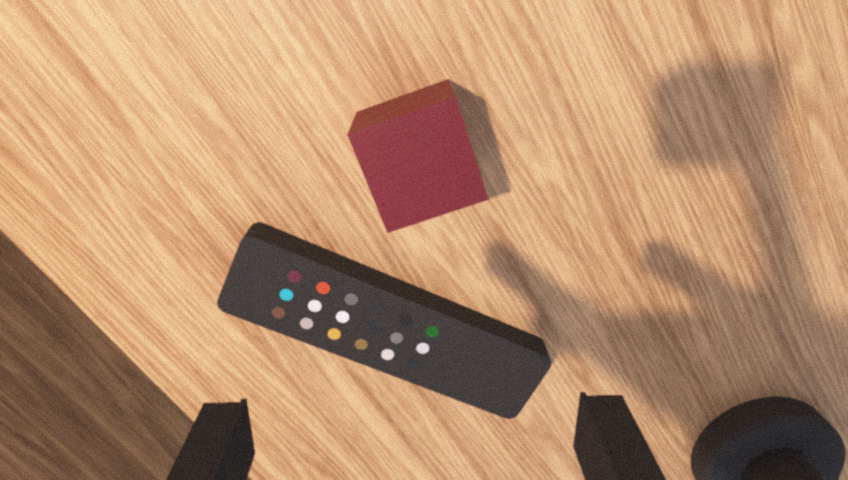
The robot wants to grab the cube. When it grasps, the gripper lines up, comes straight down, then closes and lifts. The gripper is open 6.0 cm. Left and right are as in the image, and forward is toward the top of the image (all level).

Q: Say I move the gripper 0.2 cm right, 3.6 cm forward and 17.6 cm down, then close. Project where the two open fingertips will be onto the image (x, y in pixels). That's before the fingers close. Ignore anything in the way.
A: (347, 81) and (483, 80)

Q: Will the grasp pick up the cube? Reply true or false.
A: false

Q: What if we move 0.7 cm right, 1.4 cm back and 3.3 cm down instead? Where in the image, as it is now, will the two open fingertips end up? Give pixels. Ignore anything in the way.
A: (320, 373) and (562, 369)

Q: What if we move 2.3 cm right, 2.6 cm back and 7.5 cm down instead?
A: (390, 323) and (575, 320)

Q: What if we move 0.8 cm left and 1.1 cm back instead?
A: (217, 471) and (530, 464)

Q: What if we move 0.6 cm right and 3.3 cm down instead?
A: (313, 328) and (566, 323)

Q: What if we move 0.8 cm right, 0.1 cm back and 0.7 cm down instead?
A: (302, 402) and (605, 396)

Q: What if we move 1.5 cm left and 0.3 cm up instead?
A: (164, 438) and (499, 431)

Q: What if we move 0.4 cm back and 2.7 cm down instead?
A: (283, 357) and (542, 352)

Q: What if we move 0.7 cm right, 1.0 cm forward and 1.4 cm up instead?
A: (267, 438) and (650, 431)
